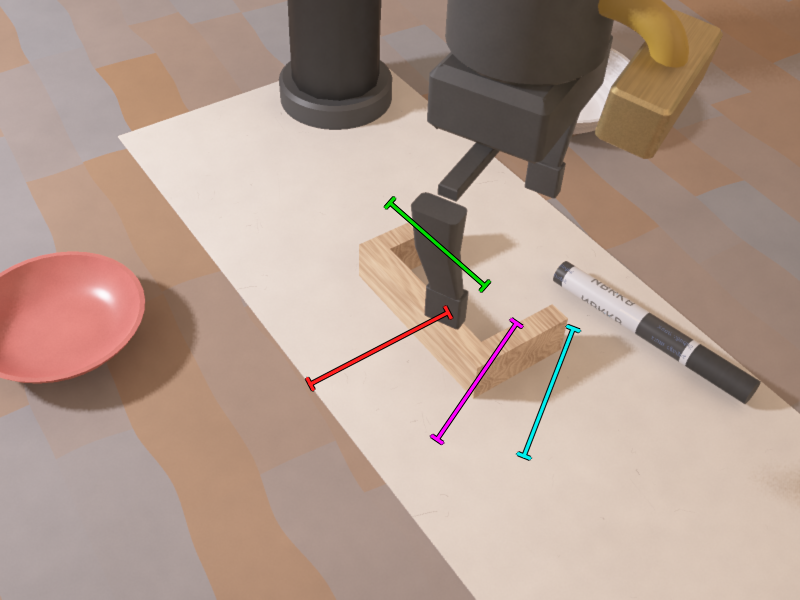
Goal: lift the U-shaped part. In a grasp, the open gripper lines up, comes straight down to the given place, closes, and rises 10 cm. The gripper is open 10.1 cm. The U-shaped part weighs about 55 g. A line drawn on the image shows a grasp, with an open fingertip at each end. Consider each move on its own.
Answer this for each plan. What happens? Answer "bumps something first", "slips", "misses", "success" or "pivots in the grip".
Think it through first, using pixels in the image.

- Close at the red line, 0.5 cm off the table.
Open fingertips: [310, 384] and [448, 312]
Way in: clear.
The fingers overlap it by 2.3 cm from their tips.
Width at the pads: 1.3 cm
Once gripped, the pads press on it head-on.
Weight: about 55 g
Center of mass: [444, 303], 1.6 cm horizontally from the middle of where it's gripped
The pads can hold that.
Answer: success

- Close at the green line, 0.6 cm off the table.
Open fingertips: [390, 202] and [484, 285]
Way in: clear.
The fingers overlap it by 2.2 cm from their tips.
Width at the pads: 1.4 cm
Once gripped, the pads press on it head-on.
Weight: about 55 g
Center of mass: [444, 303], 6.4 cm horizontally from the middle of where it's gripped
The pads can hold that.
Answer: success
